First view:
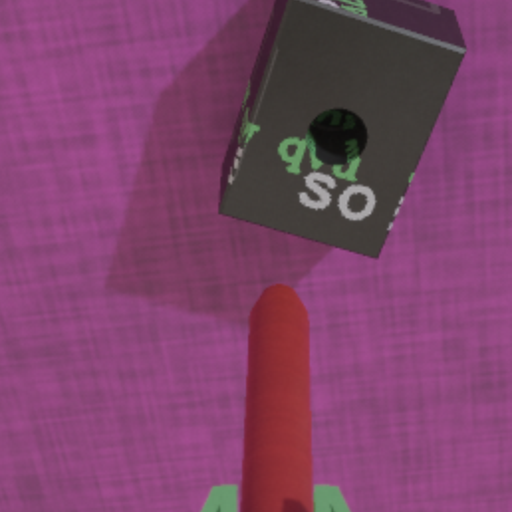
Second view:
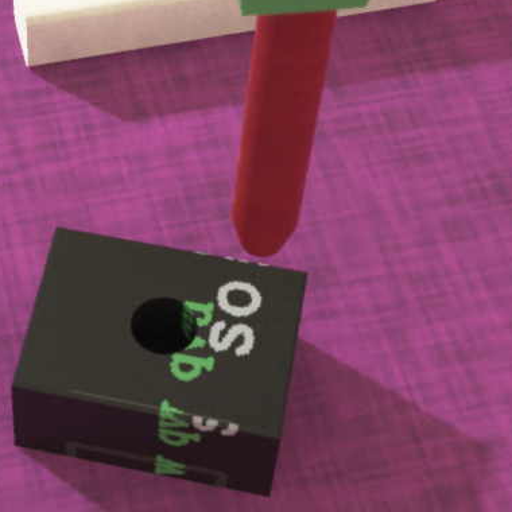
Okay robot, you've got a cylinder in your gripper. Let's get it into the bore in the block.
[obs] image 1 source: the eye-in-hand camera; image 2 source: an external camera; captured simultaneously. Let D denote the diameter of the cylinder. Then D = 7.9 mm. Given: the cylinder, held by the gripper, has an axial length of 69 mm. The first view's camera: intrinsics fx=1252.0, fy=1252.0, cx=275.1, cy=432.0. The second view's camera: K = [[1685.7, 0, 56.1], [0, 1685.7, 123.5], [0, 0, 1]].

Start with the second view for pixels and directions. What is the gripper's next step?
Move the cylinder 11 mm to the left and 6 mm away from the viewer. Then slide it straight in.
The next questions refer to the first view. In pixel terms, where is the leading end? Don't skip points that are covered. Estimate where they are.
(279, 300)
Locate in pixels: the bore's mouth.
(337, 137)
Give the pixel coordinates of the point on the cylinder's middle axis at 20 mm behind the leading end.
(278, 387)
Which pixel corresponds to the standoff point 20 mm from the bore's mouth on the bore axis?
(342, 198)
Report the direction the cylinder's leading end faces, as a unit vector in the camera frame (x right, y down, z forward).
[0.01, -0.61, 0.79]
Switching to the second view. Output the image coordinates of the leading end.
(261, 239)
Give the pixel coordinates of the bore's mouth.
(164, 325)
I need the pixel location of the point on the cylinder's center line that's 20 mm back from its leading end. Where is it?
(277, 135)
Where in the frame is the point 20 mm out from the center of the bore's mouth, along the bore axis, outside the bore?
(170, 241)
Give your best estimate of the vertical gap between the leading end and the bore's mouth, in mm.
32
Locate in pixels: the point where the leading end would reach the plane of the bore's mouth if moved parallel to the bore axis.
(241, 375)
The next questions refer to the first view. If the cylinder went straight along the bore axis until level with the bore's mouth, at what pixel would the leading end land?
(278, 193)
